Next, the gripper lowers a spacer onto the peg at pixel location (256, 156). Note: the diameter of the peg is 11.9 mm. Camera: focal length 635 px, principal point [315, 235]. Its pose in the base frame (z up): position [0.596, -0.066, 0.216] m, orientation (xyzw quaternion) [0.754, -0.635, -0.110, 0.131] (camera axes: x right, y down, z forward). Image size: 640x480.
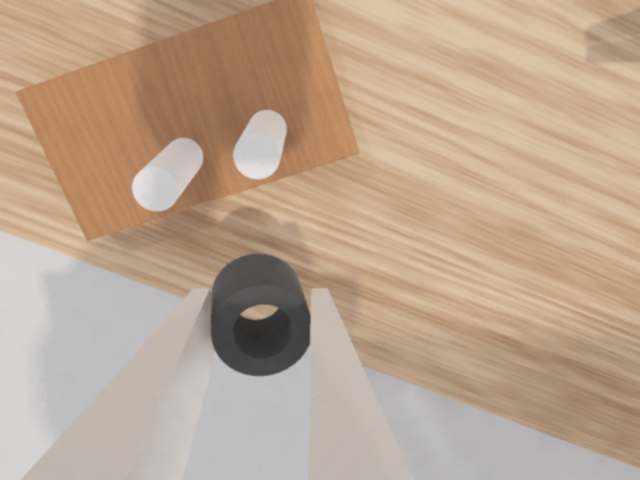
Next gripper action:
Tilt the spacer's back end 8° to the left and 3° away from the viewer, pivoting on its leading end. Move the spacer 9.1 mm to the left and 29.4 mm toward the viewer. Then slide it straight on.

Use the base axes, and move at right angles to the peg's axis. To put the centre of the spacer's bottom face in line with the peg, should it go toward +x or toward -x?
+x

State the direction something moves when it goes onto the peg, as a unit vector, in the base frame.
[0.00, 0.00, -1.00]

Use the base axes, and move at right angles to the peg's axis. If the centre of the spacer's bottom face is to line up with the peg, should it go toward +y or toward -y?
+y

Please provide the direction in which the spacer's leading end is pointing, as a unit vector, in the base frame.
[-0.03, 0.15, -0.99]

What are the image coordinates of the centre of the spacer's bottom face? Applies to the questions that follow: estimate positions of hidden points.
[256, 295]

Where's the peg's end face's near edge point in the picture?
[262, 134]

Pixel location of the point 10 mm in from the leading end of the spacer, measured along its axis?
[259, 313]

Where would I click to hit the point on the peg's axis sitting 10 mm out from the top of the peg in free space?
[253, 165]

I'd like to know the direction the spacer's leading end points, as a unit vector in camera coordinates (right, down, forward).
[-0.15, -0.33, 0.93]

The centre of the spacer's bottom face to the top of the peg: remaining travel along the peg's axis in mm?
Can't tell exactly from nearly end-on: about 13 to 30 mm. A side view would settle it.

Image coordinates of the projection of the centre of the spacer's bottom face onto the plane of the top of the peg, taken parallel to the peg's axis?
[262, 268]

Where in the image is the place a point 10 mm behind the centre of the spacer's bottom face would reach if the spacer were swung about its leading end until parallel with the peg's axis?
[252, 313]
